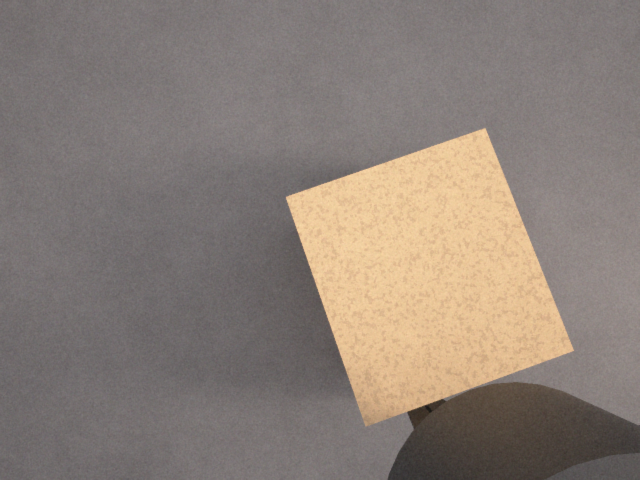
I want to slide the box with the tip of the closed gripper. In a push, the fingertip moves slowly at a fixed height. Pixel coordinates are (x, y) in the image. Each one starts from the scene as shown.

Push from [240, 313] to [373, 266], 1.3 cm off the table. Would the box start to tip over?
No

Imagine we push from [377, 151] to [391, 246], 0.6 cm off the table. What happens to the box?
It slides along with almost no turn.

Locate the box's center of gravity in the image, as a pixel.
[407, 274]

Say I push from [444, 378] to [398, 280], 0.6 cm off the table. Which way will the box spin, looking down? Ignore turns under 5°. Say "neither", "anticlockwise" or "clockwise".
neither

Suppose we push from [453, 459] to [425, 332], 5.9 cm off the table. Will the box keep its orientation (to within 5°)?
Yes.

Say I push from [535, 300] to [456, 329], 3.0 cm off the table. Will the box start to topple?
No

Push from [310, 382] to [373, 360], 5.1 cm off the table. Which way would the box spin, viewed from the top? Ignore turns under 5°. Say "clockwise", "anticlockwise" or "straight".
anticlockwise

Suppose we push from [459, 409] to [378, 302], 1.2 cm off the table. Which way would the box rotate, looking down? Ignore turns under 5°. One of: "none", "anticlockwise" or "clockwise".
clockwise

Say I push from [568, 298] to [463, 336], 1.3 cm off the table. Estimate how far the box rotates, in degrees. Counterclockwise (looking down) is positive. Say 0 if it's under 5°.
-21
